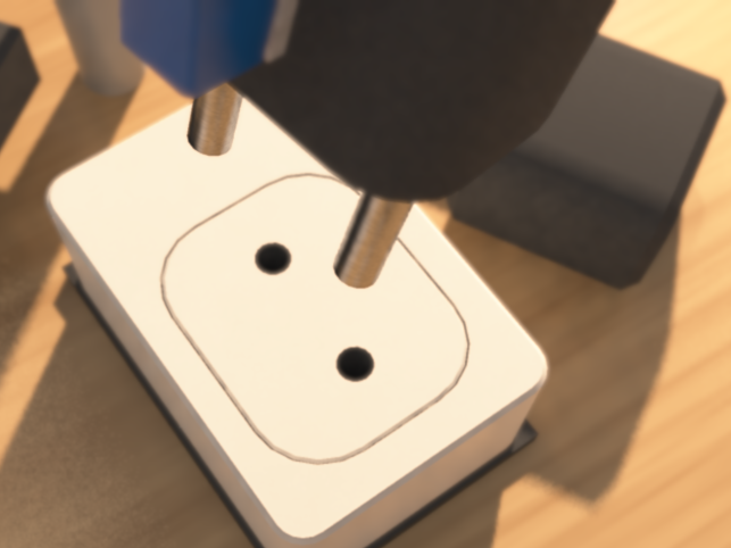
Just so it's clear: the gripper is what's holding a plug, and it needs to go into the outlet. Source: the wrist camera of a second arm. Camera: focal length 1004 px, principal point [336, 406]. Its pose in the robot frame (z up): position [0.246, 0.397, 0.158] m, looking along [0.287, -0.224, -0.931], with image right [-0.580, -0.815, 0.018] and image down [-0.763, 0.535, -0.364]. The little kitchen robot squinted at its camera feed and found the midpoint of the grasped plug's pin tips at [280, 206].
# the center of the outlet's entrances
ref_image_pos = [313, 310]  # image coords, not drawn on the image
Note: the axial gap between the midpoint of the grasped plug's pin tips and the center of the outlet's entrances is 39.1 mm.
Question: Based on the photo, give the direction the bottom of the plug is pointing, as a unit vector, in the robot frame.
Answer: [0.01, 0.28, -0.96]
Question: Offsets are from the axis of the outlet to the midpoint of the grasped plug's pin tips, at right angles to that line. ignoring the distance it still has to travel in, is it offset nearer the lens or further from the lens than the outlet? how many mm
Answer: nearer the lens, 8.9 mm
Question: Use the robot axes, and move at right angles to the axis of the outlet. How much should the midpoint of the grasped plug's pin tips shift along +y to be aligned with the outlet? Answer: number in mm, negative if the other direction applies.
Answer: -7.5
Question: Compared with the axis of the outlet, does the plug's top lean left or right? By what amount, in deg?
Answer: right, 14°
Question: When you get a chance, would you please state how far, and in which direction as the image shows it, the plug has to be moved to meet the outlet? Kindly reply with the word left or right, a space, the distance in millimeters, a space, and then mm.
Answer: right 3.2 mm
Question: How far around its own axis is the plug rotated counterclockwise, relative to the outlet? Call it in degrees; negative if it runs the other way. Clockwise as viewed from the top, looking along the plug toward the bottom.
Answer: 11
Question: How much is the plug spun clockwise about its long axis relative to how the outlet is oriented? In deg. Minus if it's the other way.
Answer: -11
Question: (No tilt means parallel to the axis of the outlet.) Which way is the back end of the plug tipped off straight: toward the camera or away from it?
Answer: The back end is tipped away from the camera.
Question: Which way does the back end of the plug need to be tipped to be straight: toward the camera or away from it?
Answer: The back end needs to be tipped toward the camera.
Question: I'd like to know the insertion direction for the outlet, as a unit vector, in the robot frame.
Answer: [0.00, 0.00, -1.00]
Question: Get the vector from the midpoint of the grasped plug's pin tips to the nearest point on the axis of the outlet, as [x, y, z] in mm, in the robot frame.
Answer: [5.7, -7.5, 0.0]
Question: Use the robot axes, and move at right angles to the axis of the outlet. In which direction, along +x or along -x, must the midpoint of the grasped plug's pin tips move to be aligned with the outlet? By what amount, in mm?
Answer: +x, 5.7 mm
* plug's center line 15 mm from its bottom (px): [318, 84]
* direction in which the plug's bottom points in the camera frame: [-0.25, 0.49, 0.84]
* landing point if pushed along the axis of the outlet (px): [290, 372]
